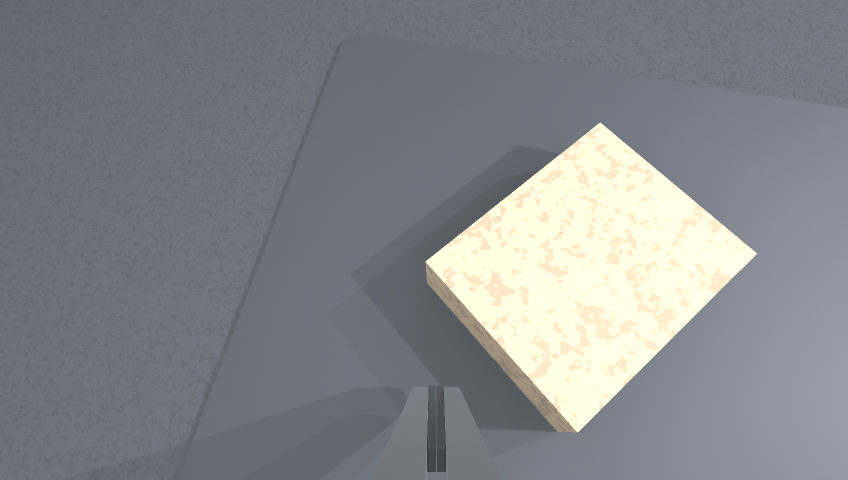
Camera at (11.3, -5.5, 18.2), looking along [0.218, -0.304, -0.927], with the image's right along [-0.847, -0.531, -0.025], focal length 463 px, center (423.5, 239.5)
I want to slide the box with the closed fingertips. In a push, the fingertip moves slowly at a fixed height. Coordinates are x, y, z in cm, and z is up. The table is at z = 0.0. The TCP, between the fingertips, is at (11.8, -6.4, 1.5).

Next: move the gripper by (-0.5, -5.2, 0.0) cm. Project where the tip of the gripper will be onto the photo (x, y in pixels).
(520, 278)

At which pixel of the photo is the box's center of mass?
(579, 269)

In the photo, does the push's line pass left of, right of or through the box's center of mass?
Left of it

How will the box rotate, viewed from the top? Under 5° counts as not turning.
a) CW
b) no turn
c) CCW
a

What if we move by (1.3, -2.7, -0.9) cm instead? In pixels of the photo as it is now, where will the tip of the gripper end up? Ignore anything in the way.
(444, 315)
